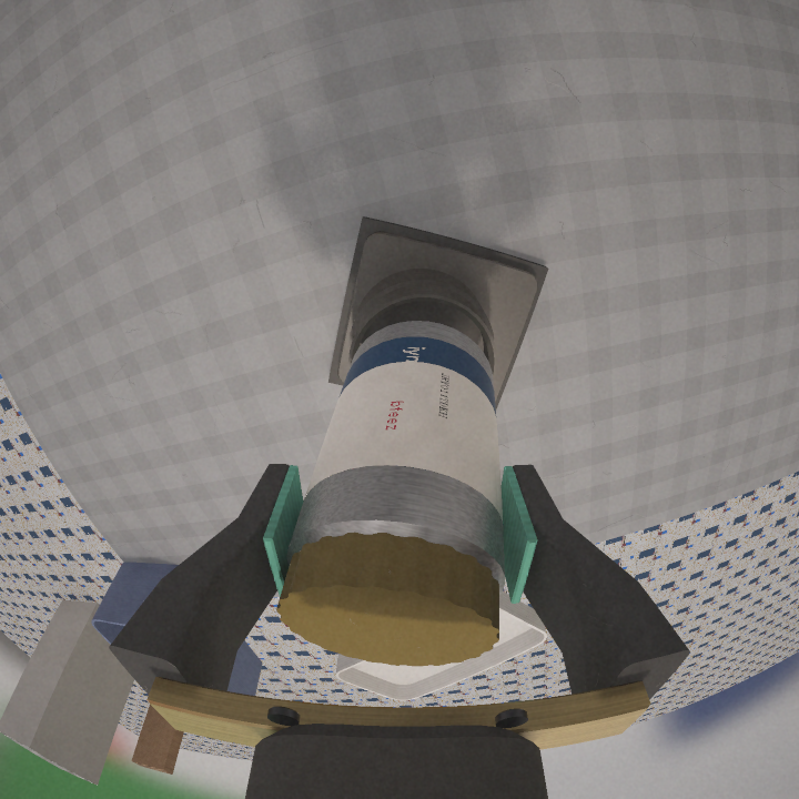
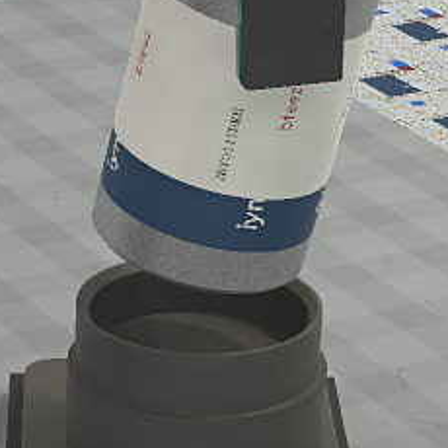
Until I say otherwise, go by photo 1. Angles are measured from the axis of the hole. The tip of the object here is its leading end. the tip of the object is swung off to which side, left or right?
right

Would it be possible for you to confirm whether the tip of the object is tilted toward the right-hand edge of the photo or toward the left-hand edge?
It is tilted toward the right-hand edge.

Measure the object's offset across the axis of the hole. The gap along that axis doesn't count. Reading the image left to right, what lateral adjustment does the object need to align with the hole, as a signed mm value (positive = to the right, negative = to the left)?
+1.3 mm

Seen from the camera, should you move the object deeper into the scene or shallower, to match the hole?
Deeper

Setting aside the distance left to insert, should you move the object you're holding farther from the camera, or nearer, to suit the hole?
Farther

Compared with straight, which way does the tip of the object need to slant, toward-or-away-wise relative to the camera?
Away from the camera
